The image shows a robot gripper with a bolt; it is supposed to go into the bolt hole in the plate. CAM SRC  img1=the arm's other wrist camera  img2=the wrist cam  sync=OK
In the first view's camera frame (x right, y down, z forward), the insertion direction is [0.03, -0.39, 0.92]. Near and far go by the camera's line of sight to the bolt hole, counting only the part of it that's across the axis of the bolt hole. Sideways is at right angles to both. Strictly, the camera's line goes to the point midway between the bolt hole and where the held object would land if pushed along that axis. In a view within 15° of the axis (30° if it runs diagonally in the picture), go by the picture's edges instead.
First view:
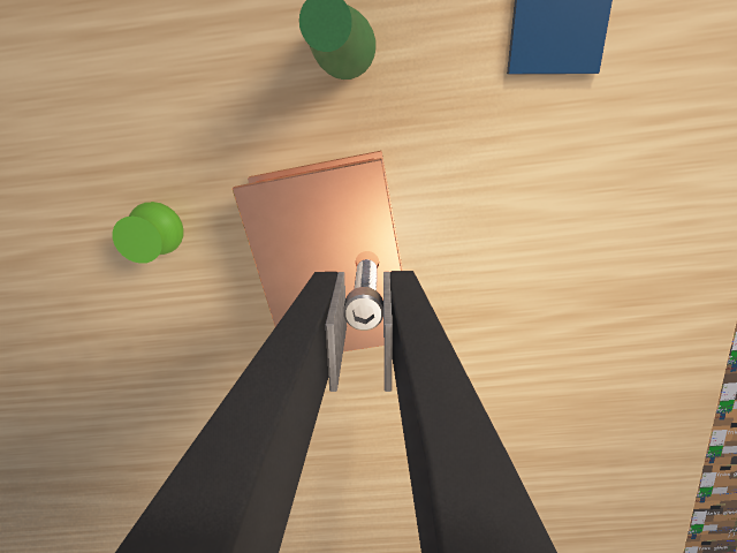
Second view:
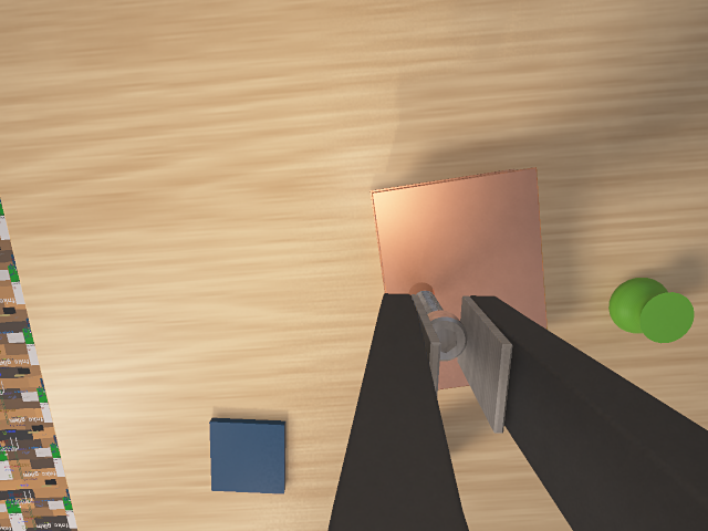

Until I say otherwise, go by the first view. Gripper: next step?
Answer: It's lined up and straight, so slide it straight in.
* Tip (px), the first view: (366, 268)
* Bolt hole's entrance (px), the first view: (367, 262)
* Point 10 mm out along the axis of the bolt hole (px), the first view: (366, 271)
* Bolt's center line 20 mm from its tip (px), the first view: (365, 290)
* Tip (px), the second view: (424, 301)
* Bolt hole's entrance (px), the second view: (421, 295)
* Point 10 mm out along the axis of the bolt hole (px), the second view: (425, 302)
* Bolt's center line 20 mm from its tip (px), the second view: (433, 319)
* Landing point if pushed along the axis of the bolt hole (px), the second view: (421, 295)
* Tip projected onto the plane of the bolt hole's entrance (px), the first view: (367, 261)
